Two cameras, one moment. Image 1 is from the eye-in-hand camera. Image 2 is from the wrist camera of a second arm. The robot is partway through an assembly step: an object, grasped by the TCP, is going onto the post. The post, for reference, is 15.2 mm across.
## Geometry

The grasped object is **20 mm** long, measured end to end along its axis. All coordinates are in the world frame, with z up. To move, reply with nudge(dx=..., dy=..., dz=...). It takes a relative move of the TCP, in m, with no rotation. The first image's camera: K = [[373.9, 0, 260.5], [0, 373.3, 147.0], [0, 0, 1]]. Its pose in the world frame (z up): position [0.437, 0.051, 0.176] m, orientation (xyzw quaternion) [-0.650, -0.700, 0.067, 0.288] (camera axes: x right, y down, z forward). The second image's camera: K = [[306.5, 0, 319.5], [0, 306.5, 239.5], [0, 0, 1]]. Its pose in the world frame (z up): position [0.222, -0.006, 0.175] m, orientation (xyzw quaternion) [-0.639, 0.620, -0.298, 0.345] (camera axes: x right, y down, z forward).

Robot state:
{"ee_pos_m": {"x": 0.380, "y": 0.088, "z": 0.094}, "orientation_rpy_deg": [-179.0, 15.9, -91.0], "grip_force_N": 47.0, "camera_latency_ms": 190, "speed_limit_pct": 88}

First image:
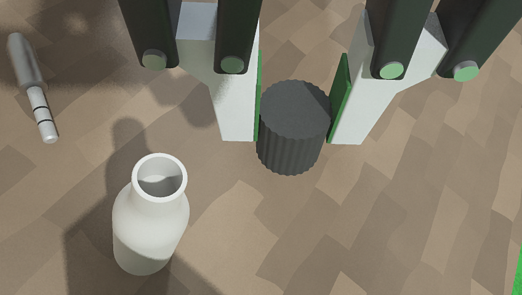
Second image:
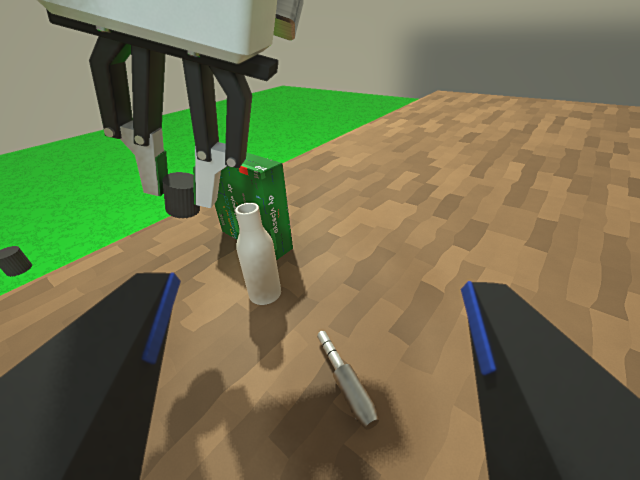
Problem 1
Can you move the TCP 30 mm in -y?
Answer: nudge(dx=0.000, dy=-0.030, dz=0.000)
